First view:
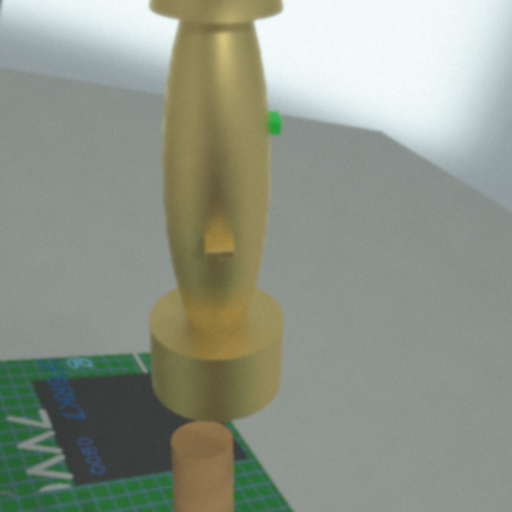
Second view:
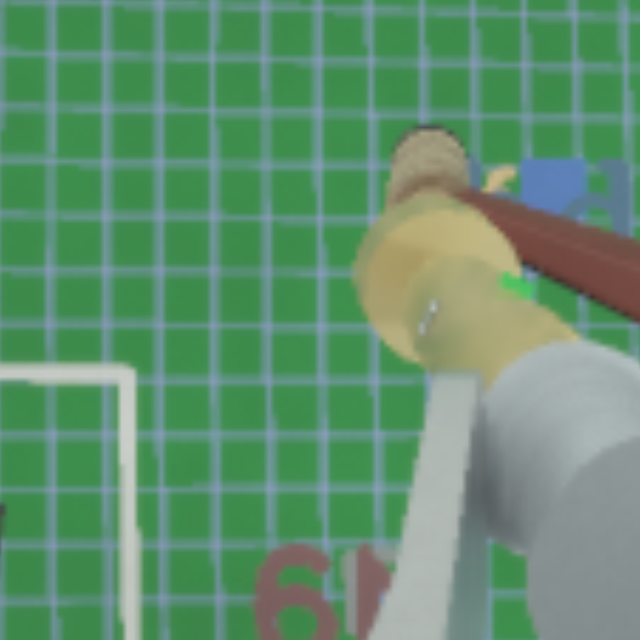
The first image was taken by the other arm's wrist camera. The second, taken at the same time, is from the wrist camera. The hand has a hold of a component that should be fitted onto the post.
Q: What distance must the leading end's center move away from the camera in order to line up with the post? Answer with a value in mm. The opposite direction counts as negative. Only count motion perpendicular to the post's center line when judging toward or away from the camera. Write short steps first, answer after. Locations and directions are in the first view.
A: Leading end at [216, 378], post at [202, 439]
Gap along the axis ≈ 6.9 mm
Pushed straight on, it lands at [217, 432]
Its miss has a component of 5.8 px away from the camera
Scale that way ≈ 5.55 px/mm
Offset = 5.8 / 5.55 = 1.0 mm
So: -1.0
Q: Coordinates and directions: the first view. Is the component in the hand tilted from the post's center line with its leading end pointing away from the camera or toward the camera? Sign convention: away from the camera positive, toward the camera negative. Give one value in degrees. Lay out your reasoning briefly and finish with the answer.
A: If it were straight, the component would be seen about 58° from end-on
It's seen about 49° from end-on
Its tail end leans 58 - 49 = 9° toward the camera, so its leading end points away from the camera
So: 9
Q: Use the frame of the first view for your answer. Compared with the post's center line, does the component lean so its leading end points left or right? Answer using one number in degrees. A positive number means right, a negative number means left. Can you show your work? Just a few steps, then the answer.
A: Leading end at [216, 378]
30 mm back along its center line: [216, 119]
If it were straight, that would be at [212, 105]
The difference has a component of 3.3 px right
At about 10.7 px/mm, that's 3.3 / 10.7 = 0.3 mm
Its tail end leans asin(0.3 / 30) = 1° that way, so its leading end points left
So: -1
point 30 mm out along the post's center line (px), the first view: [195, 177]
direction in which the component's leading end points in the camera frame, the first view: [-0.02, 0.90, 0.44]
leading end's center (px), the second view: [430, 271]
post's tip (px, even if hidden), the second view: [431, 283]
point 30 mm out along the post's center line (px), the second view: [432, 333]
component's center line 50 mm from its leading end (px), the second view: [533, 407]
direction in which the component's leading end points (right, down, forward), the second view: [-0.22, -0.12, 0.97]
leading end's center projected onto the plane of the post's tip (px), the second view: [430, 261]
